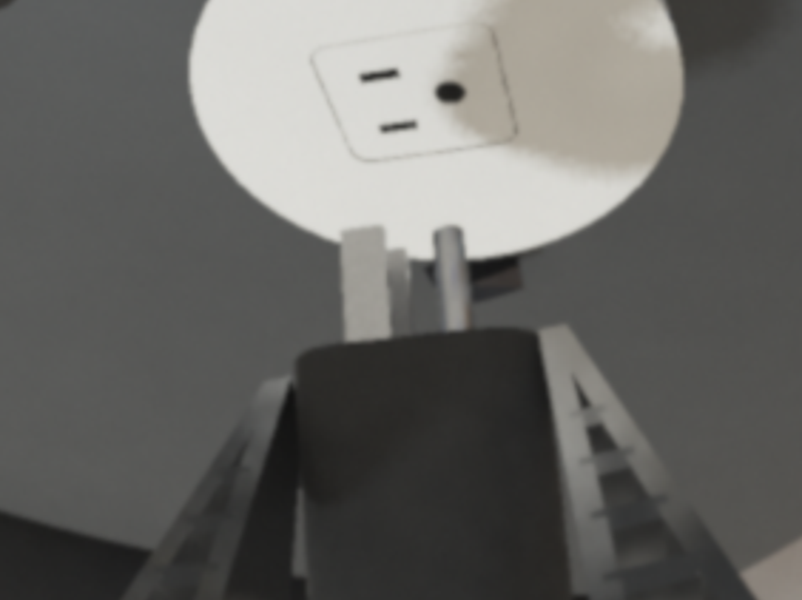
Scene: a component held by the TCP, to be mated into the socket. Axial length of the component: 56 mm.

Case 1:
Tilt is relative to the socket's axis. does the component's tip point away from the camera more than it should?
no
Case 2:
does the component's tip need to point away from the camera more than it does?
yes
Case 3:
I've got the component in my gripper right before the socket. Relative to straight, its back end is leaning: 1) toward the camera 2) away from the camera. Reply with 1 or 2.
2
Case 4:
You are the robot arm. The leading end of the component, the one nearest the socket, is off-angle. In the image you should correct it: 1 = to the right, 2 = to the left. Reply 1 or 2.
1
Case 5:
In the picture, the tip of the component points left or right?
left
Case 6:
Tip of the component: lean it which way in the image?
Right
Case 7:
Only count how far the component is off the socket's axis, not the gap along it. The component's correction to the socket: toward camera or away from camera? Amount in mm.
Away from camera, 1.5 mm.
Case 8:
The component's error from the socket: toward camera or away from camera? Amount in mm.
Toward camera, 1.5 mm.
